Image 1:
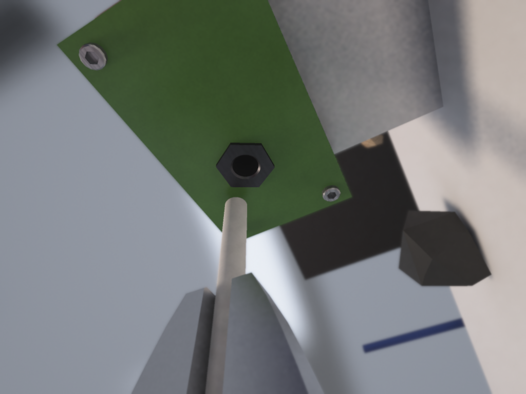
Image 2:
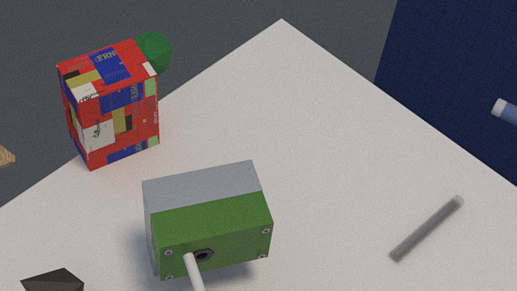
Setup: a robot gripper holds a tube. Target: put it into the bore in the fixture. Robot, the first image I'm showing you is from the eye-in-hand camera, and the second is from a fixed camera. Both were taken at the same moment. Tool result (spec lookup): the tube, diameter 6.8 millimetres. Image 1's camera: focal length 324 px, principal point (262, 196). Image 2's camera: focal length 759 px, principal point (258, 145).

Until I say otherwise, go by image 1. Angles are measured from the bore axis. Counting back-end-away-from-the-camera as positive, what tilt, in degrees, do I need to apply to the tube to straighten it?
2 degrees
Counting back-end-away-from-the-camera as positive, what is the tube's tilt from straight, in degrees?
-2 degrees
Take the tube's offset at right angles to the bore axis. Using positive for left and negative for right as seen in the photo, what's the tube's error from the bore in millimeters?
+2.9 mm
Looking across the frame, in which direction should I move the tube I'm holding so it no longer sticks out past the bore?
To the right.
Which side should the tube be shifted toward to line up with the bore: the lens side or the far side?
the lens side
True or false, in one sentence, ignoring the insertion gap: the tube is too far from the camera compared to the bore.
True, it is too far from the camera.
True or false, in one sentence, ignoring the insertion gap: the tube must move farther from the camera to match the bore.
False, it must not move farther from the camera.
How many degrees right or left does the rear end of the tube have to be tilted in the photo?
2° right.
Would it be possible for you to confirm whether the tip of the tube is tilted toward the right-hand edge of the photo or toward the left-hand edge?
It is tilted toward the right-hand edge.
